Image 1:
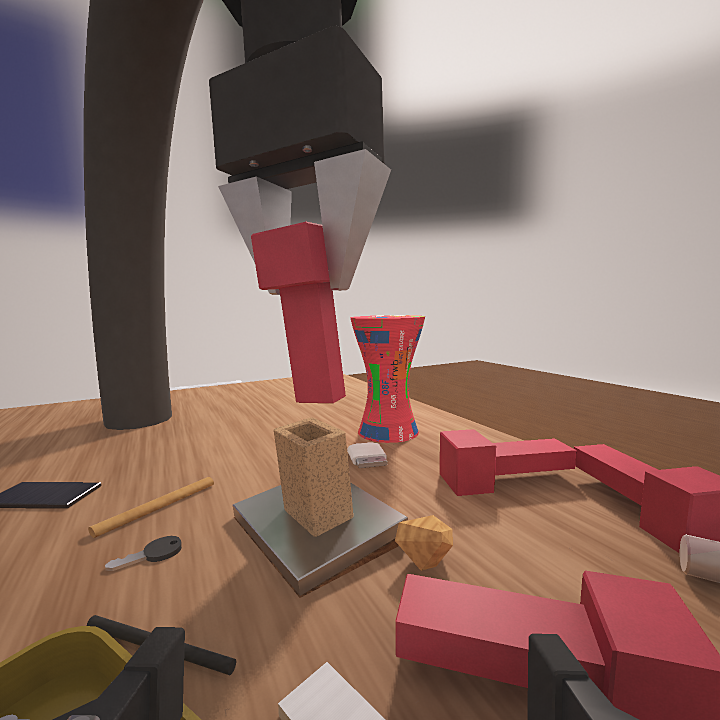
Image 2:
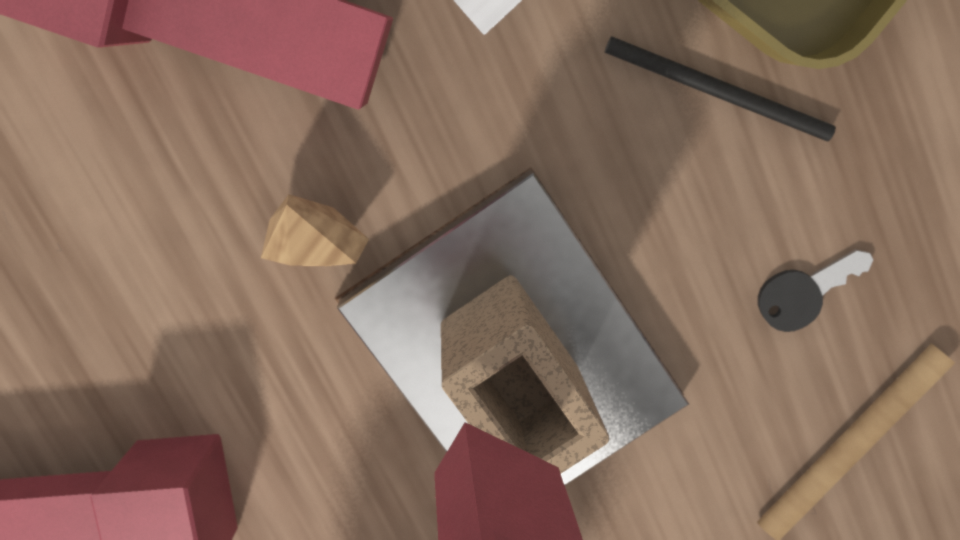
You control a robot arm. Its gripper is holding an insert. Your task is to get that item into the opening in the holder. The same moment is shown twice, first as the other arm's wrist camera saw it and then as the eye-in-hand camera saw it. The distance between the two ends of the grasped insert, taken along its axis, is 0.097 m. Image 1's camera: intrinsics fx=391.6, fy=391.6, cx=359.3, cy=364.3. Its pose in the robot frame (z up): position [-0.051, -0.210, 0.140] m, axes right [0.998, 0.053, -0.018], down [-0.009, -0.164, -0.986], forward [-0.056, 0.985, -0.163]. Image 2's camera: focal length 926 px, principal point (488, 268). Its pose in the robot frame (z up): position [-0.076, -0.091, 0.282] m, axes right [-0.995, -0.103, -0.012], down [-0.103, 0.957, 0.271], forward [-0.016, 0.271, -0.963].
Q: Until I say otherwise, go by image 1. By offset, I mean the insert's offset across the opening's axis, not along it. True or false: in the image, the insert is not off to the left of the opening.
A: True

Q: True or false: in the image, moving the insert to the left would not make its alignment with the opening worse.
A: True

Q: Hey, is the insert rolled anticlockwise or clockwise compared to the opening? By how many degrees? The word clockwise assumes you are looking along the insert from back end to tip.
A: Anticlockwise, 26°

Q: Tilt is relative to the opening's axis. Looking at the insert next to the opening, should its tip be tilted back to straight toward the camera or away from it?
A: Its tip should be tilted back away from the camera.

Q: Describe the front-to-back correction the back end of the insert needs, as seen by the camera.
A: Leaning toward the camera

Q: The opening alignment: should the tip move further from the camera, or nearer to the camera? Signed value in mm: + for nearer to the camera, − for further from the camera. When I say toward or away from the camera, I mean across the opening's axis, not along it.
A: 7.1

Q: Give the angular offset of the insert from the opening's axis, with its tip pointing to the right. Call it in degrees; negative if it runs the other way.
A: 1

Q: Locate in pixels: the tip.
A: (321, 399)

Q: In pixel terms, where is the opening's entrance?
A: (308, 430)

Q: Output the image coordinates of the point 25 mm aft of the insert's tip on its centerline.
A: (315, 358)

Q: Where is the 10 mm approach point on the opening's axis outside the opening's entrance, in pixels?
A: (306, 414)

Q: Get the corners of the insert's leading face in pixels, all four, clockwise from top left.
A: (297, 402), (310, 396), (344, 396), (333, 403)

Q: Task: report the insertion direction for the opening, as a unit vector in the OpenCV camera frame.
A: [0.08, 0.97, 0.21]

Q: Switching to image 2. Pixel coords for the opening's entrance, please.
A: (526, 412)

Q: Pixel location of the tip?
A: (496, 469)

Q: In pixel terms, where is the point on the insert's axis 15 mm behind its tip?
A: (502, 500)

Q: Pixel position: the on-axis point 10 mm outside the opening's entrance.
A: (530, 428)

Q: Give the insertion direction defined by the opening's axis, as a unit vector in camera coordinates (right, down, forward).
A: [-0.05, -0.23, 0.97]

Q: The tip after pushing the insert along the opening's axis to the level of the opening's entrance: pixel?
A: (492, 442)

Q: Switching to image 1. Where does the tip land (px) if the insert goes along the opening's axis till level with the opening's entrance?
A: (323, 424)
